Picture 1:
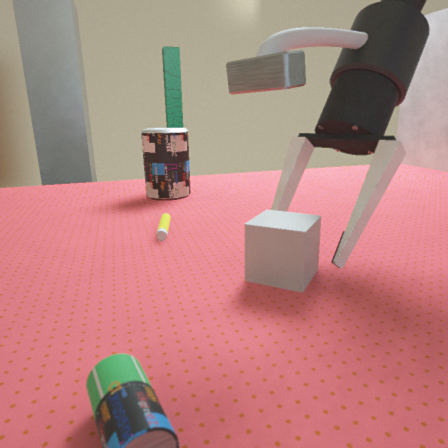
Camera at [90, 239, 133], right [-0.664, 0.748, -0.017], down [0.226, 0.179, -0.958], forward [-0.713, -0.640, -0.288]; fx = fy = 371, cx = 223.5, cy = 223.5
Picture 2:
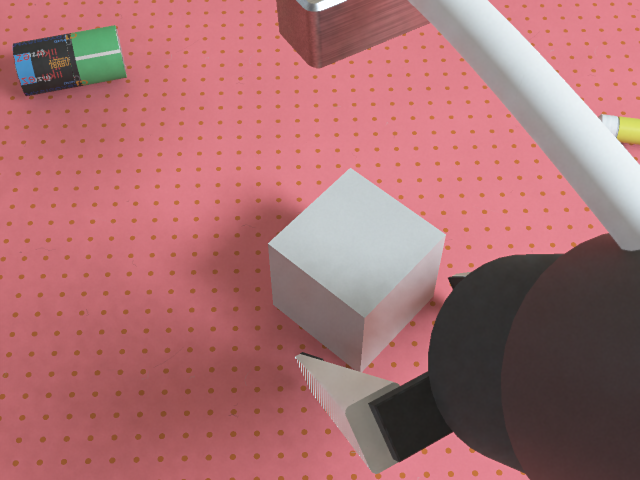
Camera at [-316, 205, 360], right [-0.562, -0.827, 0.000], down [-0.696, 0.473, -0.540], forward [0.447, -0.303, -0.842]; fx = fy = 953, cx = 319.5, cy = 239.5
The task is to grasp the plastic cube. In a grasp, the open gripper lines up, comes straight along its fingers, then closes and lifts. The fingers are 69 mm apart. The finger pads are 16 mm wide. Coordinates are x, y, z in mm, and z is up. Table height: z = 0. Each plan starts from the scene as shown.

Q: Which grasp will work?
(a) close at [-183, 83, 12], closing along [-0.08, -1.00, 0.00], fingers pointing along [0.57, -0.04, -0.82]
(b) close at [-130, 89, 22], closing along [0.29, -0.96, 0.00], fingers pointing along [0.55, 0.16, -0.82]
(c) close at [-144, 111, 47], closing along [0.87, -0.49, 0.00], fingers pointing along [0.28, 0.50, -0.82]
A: (b)

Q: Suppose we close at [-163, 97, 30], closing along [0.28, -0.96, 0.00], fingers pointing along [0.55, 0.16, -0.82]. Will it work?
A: No.

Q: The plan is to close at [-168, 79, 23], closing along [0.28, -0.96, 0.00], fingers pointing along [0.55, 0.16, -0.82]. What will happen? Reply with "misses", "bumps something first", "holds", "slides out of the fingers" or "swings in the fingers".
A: holds

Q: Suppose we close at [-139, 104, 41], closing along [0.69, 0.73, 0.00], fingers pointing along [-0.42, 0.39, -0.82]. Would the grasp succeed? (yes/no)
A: no

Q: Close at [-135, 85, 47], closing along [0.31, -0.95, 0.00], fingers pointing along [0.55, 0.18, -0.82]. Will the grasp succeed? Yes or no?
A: Yes

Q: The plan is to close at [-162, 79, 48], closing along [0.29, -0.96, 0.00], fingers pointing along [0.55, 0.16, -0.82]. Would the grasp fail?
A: No.

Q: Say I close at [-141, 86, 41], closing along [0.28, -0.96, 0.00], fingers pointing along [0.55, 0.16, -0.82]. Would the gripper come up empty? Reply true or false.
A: false

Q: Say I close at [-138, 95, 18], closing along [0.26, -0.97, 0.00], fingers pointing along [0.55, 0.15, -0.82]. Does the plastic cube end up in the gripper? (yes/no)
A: yes
